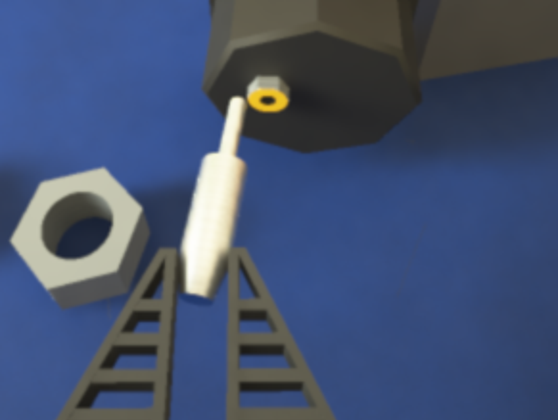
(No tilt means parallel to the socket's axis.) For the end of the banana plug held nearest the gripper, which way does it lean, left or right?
left
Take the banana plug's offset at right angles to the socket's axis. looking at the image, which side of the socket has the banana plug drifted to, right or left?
left
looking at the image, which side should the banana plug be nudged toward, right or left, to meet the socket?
right
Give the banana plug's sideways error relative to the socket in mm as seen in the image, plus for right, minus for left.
-7.2 mm
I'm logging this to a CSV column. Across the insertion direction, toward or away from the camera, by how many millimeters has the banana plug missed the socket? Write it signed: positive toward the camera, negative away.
8.6
